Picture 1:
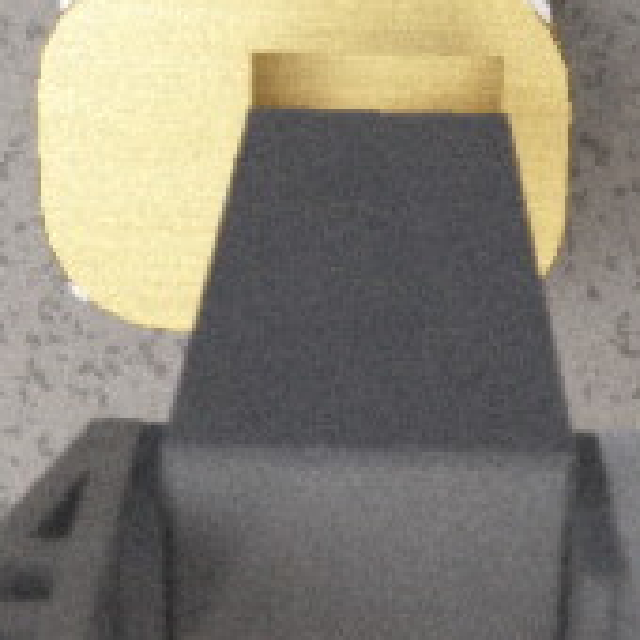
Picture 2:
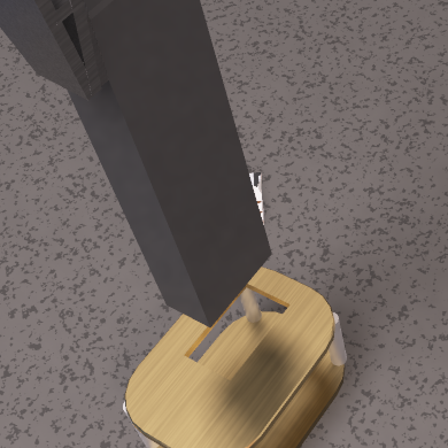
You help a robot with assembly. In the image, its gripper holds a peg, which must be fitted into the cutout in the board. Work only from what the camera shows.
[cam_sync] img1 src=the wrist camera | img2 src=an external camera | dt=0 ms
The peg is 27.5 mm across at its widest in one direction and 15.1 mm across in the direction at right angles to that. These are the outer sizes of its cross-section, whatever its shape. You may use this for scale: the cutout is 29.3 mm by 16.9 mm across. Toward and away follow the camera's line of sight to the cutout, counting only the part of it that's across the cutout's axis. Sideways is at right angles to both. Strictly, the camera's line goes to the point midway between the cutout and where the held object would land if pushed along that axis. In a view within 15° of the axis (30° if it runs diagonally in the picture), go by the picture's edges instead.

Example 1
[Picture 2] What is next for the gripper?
It's lined up and straight, so push it straight in.
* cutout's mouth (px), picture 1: (376, 126)
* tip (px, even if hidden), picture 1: (377, 177)
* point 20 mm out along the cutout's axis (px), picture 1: (375, 170)
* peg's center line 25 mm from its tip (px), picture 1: (375, 244)
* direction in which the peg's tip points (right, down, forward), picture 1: [-0.02, -0.37, 0.93]
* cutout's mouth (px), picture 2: (237, 329)
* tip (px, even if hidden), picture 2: (220, 280)
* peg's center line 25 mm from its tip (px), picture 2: (198, 221)
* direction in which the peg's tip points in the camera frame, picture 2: [0.10, 0.61, 0.79]
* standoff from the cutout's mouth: 23.5 mm
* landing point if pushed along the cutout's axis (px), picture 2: (238, 328)
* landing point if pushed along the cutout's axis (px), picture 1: (378, 125)
